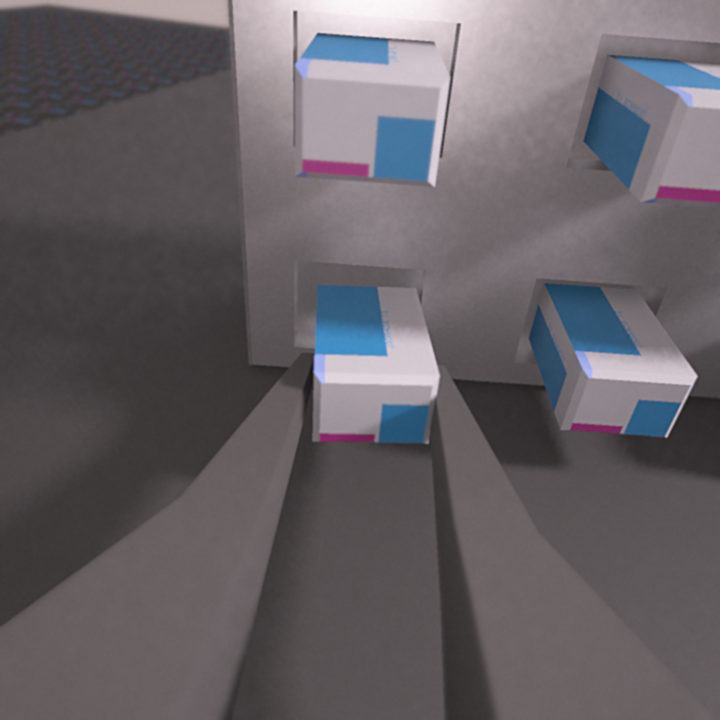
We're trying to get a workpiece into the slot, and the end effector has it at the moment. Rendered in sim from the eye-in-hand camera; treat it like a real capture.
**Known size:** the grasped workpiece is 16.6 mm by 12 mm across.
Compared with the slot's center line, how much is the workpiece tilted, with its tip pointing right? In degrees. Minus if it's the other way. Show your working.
Tip at (364, 314)
20 mm back along its center line: (371, 382)
If it were straight, that would be at (360, 386)
The difference has a component of 10.7 px right
At about 6.83 px/mm, that's 10.7 / 6.83 = 1.6 mm
Its tail end leans asin(1.6 / 20) = 5° that way, so its tip points left
So: -5

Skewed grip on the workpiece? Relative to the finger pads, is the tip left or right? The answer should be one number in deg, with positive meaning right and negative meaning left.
-7

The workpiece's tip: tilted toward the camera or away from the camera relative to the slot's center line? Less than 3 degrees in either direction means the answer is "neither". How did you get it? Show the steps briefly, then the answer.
If it were straight, the workpiece would be seen about 32° from end-on
It's seen about 30° from end-on
Its tail end leans 32 - 30 = 2° toward the camera, so its tip points away from the camera
So: neither

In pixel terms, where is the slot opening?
(356, 310)

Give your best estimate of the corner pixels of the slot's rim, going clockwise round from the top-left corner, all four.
(293, 260), (426, 270), (413, 355), (294, 346)

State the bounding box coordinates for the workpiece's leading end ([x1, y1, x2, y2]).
[321, 287, 409, 340]

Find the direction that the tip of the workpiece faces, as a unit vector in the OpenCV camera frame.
[-0.04, -0.56, 0.83]

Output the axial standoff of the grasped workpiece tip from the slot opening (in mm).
2.3

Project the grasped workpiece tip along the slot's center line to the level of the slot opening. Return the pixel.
(364, 308)
